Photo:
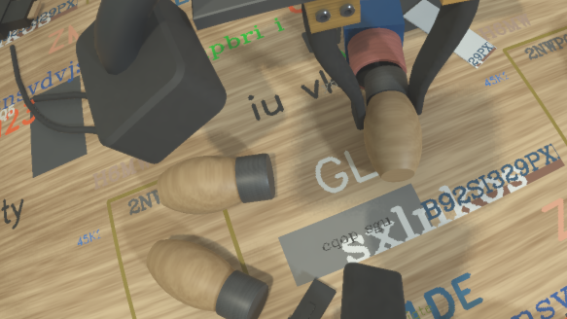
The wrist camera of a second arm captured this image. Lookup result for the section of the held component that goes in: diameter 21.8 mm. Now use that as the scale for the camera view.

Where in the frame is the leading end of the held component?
(385, 77)
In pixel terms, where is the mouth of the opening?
(379, 75)
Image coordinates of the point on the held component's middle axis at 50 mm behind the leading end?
(397, 168)
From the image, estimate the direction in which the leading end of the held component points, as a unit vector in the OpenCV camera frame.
[-0.09, -0.88, 0.47]
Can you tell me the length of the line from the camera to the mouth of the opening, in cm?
24.0 cm
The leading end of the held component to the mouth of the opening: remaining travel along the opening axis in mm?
1 mm
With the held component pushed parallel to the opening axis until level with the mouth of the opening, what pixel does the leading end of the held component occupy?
(384, 75)
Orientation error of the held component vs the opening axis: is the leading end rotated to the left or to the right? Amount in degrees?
Right, 1°
